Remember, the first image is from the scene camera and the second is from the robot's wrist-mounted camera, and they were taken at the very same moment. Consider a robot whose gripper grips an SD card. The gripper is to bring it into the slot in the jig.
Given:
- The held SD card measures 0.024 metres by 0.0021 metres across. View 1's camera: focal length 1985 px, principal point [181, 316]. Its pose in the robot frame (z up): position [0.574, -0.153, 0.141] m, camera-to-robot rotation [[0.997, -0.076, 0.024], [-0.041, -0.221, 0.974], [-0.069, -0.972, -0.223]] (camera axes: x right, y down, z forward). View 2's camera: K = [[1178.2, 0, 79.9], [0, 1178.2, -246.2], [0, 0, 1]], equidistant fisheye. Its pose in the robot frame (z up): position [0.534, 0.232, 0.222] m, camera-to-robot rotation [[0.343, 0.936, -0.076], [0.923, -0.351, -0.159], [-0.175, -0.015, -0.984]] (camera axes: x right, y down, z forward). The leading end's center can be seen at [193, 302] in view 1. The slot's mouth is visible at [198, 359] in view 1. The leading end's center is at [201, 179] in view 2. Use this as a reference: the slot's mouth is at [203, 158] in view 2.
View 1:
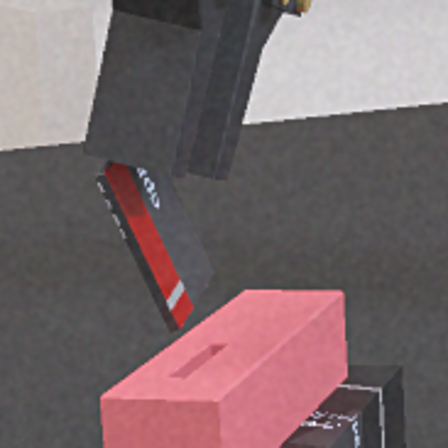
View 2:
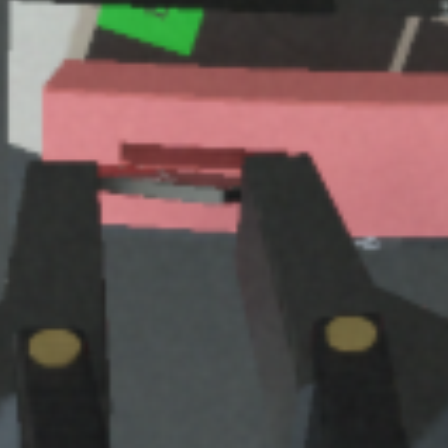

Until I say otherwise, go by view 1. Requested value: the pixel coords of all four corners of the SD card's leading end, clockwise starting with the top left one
[205, 276], [215, 273], [180, 330], [170, 333]

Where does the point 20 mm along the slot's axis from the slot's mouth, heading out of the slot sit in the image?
[191, 253]

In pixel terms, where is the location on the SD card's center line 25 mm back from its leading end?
[136, 183]

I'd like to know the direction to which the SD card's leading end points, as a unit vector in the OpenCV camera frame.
[0.41, 0.86, 0.31]

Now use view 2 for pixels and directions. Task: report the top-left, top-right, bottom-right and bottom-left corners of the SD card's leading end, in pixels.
[122, 164], [283, 179], [282, 194], [121, 178]

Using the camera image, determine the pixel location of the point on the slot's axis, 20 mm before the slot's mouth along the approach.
[192, 204]

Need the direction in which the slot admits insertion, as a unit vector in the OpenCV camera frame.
[0.18, 0.02, 0.98]

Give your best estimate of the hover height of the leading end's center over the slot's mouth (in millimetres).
10.7 mm

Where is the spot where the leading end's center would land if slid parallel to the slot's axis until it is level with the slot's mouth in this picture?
[206, 156]

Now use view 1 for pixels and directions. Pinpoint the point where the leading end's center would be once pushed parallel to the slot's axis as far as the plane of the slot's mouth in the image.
[197, 358]

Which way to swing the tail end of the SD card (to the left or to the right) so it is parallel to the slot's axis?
Right

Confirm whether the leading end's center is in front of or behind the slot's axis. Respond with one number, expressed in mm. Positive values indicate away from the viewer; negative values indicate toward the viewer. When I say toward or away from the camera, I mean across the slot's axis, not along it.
0.5

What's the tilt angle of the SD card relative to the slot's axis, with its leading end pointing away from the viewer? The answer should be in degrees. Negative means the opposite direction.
7

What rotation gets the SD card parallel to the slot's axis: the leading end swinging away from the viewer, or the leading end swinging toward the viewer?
Toward

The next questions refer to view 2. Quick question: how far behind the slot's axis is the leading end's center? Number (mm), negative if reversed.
-0.5

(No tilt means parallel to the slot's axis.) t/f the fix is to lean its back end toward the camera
false

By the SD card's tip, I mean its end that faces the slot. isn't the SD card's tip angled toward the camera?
no
